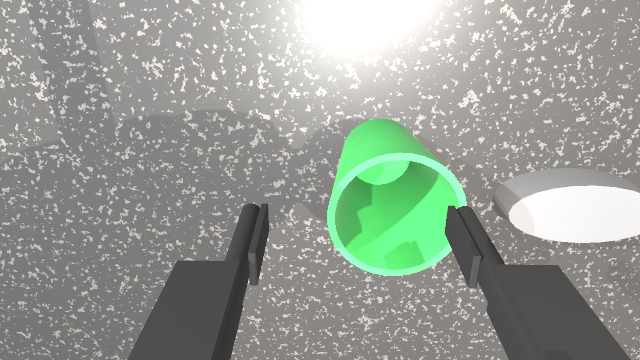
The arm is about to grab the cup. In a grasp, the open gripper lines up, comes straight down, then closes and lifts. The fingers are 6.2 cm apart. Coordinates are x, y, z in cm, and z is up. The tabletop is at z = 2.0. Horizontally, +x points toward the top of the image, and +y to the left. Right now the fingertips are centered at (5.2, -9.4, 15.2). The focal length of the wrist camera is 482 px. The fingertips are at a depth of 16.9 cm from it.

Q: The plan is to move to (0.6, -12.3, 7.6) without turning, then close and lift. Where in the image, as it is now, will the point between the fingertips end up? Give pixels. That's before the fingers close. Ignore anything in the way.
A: (400, 226)

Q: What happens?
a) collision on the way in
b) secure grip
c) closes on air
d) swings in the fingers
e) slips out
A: a

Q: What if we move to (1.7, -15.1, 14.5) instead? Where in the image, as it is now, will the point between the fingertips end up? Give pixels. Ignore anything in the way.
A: (501, 288)

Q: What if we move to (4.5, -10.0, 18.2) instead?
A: (382, 286)

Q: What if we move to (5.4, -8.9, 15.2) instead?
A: (344, 213)

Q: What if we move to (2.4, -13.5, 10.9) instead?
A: (440, 228)
